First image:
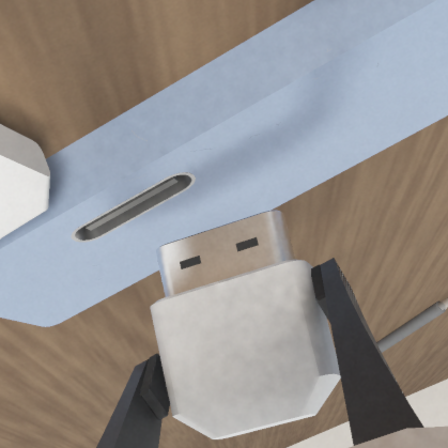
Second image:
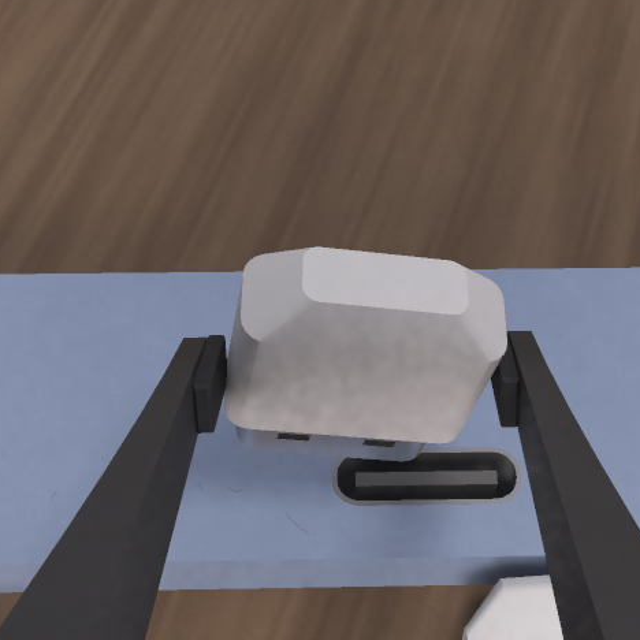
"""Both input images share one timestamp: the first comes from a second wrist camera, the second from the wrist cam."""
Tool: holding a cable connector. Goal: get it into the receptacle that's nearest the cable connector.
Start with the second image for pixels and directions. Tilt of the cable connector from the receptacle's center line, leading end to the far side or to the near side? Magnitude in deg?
Near side, 1°

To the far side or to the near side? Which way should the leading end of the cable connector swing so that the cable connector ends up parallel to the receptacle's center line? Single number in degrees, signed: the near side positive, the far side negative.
-1

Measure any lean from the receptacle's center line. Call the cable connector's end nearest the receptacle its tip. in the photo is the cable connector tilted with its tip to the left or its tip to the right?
left

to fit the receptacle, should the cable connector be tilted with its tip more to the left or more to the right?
right
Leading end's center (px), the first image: (218, 232)
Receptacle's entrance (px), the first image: (132, 208)
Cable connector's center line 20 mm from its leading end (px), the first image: (240, 326)
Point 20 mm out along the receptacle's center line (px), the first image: (166, 291)
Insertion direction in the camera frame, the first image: [-0.39, -0.88, 0.27]
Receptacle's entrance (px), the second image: (426, 476)
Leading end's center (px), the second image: (330, 433)
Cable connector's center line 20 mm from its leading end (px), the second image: (355, 365)
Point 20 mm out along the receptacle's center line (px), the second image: (434, 417)
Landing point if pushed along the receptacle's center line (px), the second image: (331, 472)
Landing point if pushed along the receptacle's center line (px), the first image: (194, 175)

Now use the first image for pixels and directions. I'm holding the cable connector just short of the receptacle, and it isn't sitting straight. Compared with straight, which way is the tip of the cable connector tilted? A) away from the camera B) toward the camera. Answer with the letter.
B

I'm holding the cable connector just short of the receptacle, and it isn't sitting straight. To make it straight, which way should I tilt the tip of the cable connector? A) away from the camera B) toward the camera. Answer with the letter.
A

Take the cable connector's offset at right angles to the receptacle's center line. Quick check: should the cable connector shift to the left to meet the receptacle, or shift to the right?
It should shift to the left.
